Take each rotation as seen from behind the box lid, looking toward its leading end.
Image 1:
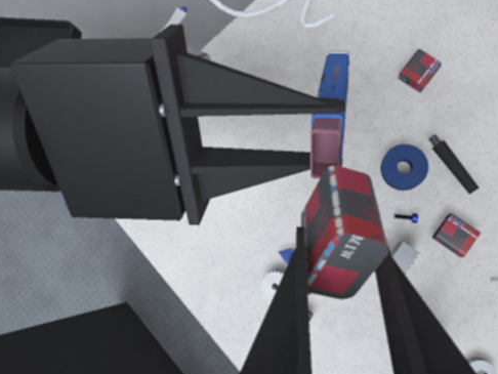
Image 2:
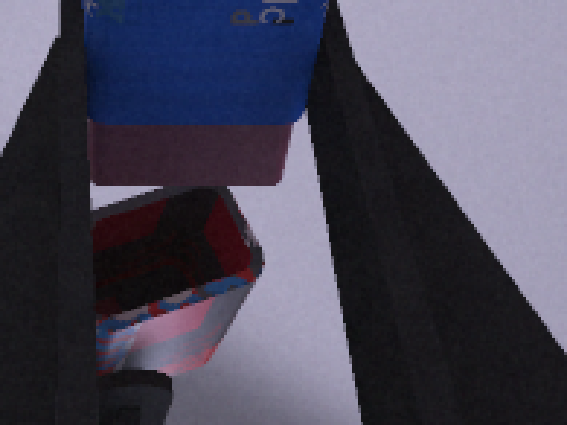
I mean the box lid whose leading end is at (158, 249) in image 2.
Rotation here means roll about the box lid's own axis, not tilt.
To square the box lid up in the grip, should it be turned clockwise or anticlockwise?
anticlockwise
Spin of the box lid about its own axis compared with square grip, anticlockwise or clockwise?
clockwise
